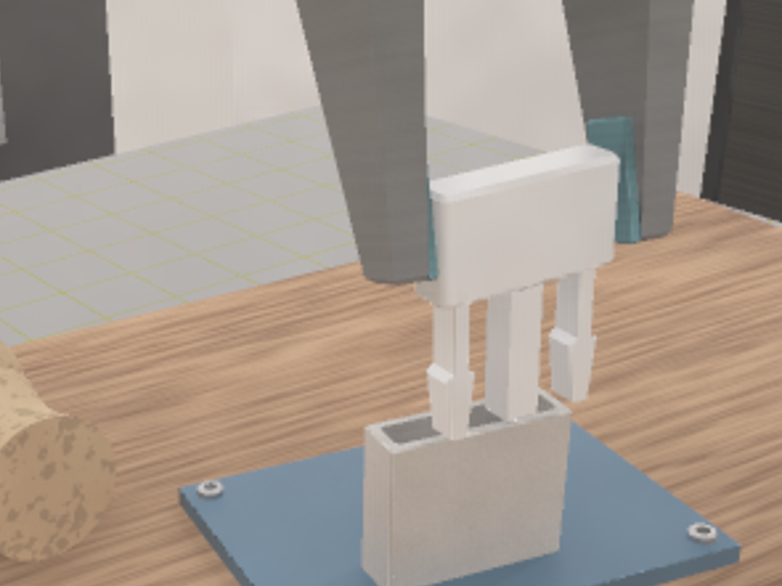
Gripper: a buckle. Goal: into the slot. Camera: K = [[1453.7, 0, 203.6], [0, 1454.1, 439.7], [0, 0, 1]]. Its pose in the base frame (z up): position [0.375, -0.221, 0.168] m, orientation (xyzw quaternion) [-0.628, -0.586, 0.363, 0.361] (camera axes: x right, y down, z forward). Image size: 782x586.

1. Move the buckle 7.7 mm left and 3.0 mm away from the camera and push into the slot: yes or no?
No. Turn the buckle 5.2° clockwise, as seen from its top. Then make that move, and slide it straight in.
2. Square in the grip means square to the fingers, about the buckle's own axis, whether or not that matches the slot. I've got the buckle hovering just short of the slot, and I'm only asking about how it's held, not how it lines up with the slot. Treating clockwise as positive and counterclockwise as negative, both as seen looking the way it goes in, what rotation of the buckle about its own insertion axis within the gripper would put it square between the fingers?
5.2°
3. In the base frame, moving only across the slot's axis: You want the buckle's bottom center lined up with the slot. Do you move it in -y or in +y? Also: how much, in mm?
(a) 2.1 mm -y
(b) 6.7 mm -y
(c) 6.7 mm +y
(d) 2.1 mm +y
b
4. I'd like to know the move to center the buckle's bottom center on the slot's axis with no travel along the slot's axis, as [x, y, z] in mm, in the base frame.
[-4.8, -6.7, 0.0]
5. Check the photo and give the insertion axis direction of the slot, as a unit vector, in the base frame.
[0.00, 0.00, -1.00]
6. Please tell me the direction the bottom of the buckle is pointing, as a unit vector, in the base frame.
[0.01, 0.03, -1.00]
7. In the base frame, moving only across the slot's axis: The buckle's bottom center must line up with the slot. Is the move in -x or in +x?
-x
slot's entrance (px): [469, 417]
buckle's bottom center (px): [510, 412]
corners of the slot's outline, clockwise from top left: [378, 427], [537, 392], [558, 408], [397, 444]
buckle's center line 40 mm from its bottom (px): [517, 209]
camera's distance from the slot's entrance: 28.4 cm
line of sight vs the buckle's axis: 62.8°
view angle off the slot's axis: 62.5°
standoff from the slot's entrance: 3.3 mm
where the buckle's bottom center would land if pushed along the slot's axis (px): [509, 427]
